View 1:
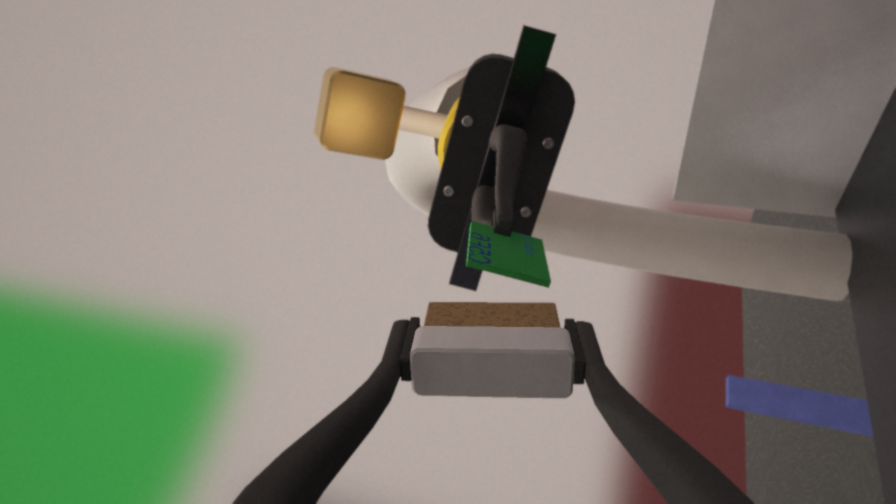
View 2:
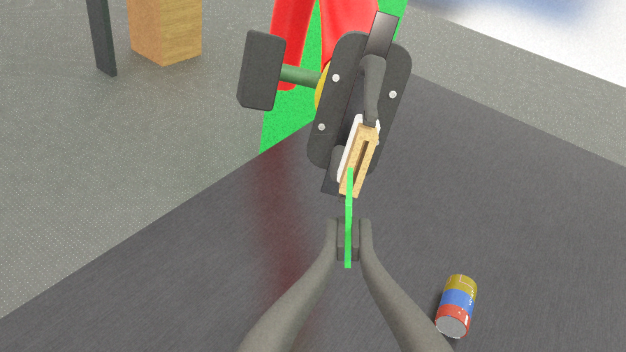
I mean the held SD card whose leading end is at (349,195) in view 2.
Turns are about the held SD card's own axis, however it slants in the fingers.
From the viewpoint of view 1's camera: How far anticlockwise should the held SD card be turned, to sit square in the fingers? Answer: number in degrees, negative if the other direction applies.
0
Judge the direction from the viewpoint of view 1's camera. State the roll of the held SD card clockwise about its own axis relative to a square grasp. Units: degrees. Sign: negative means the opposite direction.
0
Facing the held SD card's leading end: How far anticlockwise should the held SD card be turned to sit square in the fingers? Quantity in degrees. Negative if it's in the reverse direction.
0
